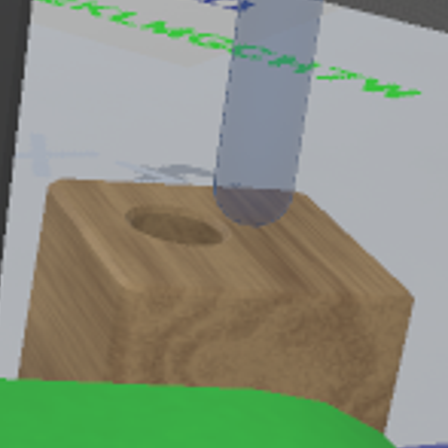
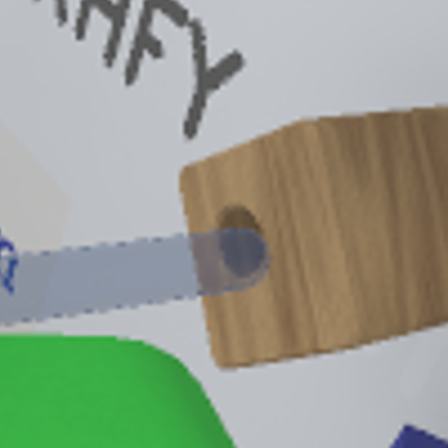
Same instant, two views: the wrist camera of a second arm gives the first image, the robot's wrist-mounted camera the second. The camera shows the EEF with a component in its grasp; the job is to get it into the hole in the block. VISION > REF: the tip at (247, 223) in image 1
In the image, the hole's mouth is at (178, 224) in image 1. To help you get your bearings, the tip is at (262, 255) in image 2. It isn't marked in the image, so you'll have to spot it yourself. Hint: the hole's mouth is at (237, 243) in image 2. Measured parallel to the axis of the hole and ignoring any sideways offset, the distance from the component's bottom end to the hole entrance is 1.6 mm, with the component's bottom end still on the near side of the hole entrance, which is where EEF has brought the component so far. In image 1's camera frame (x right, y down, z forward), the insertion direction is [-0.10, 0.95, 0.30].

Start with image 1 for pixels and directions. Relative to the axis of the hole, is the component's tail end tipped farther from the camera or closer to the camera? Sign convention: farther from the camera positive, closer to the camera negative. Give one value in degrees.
0
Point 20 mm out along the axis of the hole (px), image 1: (210, 44)
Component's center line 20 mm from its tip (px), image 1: (275, 39)
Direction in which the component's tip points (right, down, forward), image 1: [-0.06, 0.96, 0.28]
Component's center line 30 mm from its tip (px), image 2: (73, 281)
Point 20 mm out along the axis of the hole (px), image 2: (122, 261)
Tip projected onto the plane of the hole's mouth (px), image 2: (270, 254)
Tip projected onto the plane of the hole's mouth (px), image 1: (245, 237)
